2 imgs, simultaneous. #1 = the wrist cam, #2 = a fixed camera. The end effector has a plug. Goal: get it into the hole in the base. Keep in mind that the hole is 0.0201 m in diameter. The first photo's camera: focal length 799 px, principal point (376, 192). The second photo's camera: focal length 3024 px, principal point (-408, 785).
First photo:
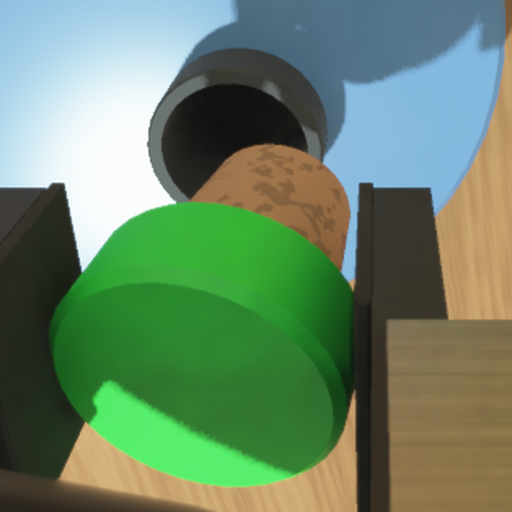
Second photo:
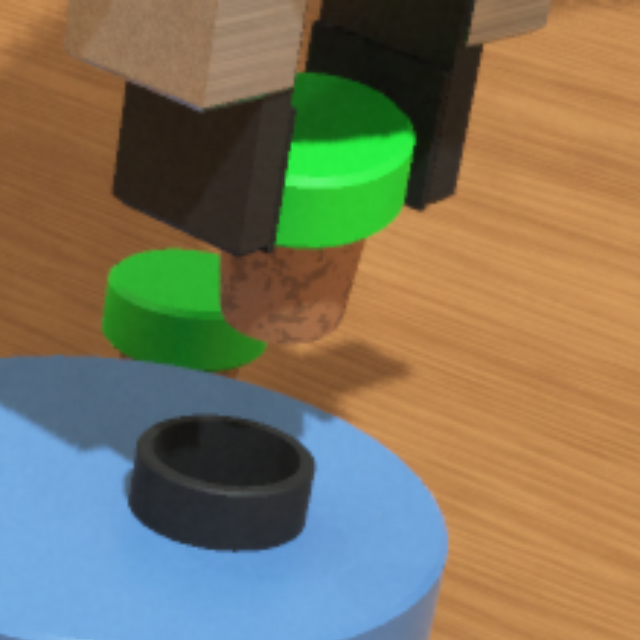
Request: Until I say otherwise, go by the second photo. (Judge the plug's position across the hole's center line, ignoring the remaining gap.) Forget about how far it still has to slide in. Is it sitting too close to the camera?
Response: No

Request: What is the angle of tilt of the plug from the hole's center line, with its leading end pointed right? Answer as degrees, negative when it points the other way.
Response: +1

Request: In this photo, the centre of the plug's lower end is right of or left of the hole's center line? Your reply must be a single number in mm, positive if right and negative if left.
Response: +4

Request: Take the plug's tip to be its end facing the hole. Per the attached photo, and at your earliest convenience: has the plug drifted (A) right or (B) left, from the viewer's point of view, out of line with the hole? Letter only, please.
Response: A

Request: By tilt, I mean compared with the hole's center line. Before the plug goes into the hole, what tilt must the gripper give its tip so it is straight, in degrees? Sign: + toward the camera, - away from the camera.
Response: +12°

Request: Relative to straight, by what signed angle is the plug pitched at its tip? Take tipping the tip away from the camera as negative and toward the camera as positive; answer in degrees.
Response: -12°
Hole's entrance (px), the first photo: (235, 153)
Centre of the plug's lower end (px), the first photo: (281, 205)
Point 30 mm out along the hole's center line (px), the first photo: (189, 274)
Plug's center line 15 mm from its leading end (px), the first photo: (240, 290)
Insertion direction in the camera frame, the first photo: [0.00, -0.46, 0.89]
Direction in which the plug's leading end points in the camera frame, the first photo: [0.17, -0.55, 0.82]
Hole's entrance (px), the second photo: (226, 452)
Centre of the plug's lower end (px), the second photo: (281, 308)
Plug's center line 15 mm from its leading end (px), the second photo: (295, 214)
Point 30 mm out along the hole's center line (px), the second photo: (260, 246)
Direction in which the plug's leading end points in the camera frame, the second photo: [0.04, 0.72, 0.69]
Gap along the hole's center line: 19 mm
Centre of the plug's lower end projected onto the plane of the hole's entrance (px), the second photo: (259, 433)
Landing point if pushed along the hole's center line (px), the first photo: (295, 140)
